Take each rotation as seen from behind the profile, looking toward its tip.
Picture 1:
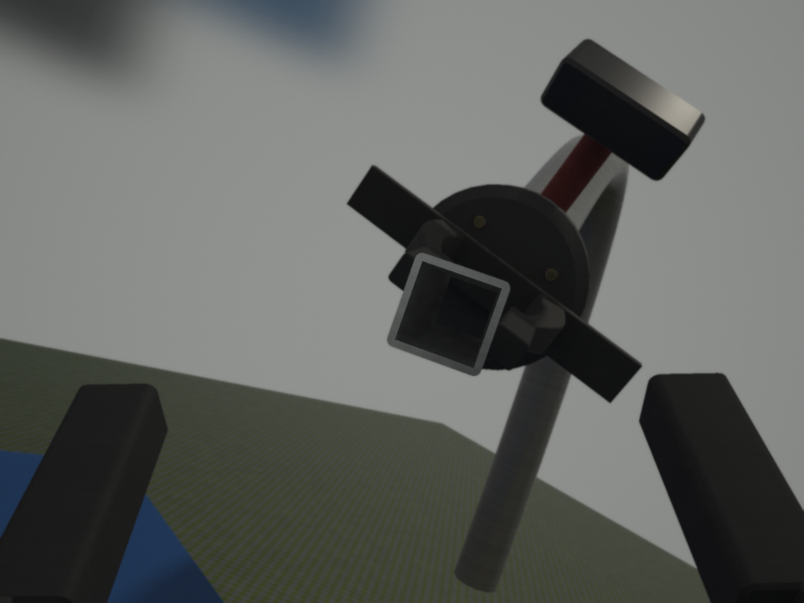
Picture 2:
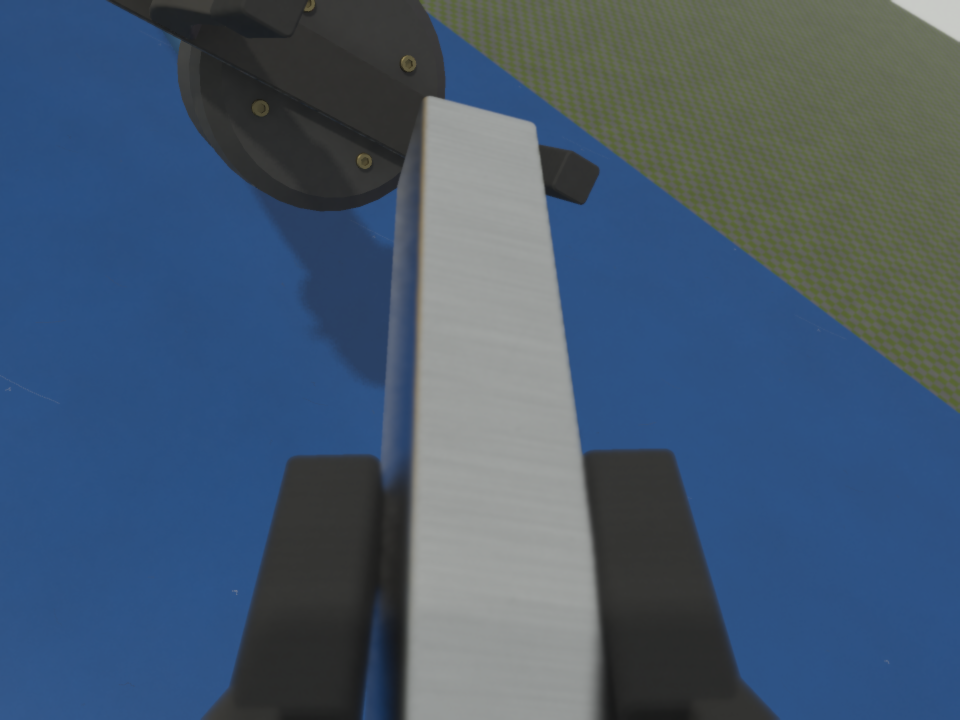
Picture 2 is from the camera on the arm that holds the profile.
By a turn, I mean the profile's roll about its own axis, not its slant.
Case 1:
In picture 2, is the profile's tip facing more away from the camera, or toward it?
away

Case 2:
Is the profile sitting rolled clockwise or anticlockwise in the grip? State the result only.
clockwise

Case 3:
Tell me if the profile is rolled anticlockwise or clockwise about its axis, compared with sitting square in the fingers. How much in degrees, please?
clockwise, 17.8 degrees
